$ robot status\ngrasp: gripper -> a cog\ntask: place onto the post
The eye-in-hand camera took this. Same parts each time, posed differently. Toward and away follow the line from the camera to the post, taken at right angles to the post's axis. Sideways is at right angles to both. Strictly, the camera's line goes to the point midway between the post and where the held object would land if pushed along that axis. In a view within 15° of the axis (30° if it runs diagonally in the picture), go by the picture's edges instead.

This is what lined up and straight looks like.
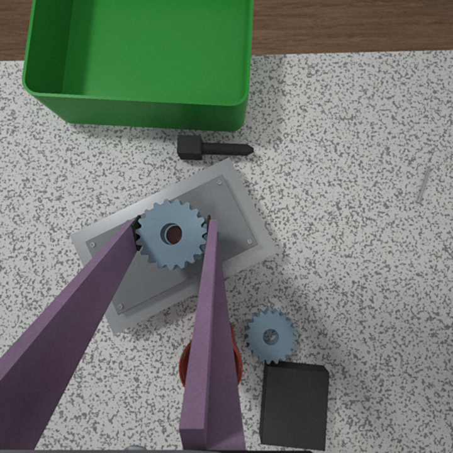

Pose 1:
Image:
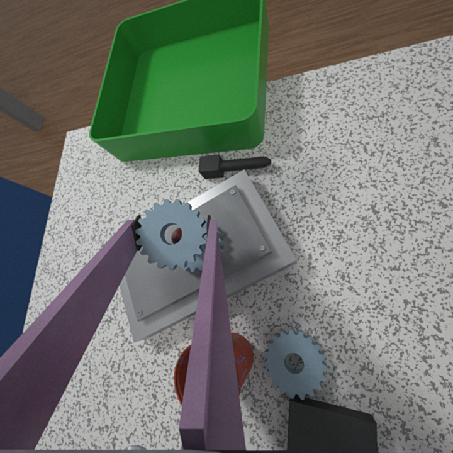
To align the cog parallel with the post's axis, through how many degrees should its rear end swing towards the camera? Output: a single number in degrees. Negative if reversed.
-20

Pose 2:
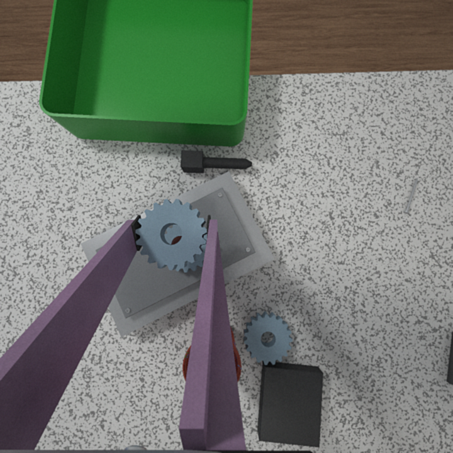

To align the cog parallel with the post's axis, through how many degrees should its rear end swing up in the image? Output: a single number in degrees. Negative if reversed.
1

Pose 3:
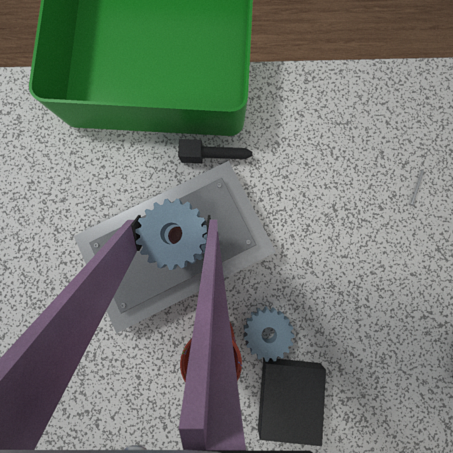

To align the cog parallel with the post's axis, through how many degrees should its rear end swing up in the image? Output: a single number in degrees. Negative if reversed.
-1

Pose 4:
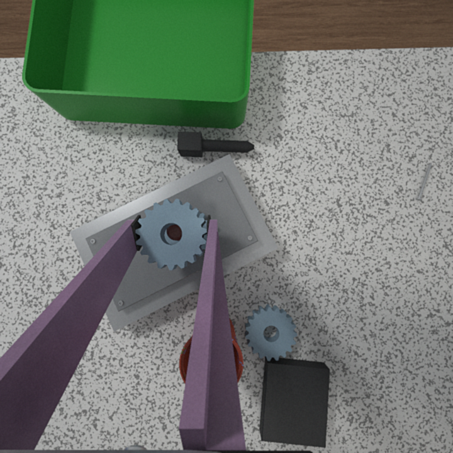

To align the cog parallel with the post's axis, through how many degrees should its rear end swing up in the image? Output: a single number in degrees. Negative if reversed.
0

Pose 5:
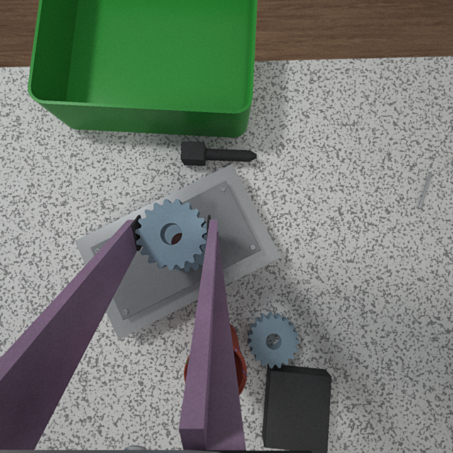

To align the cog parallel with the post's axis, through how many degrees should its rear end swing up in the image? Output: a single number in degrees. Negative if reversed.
0

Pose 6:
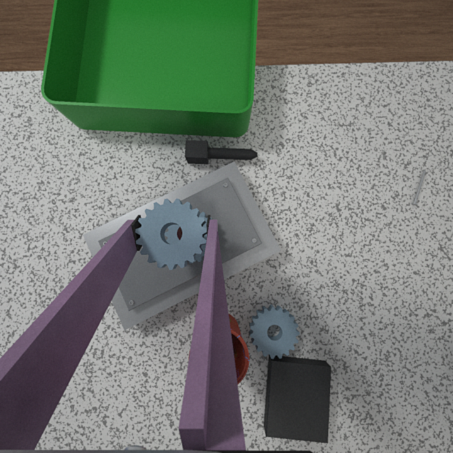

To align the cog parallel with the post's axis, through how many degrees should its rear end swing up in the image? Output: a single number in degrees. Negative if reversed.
0

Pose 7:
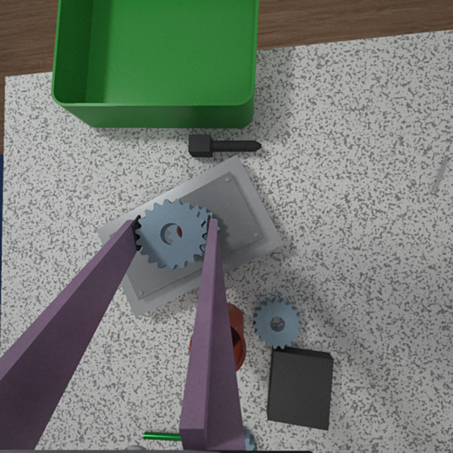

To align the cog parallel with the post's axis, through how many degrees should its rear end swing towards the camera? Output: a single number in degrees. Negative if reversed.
-5
